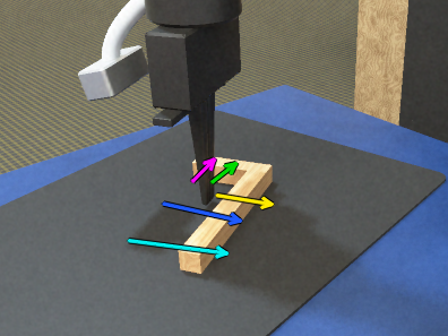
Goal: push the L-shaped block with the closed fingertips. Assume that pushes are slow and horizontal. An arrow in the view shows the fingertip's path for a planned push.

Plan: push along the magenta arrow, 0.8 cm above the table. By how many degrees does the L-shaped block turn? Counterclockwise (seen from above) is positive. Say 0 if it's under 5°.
-14
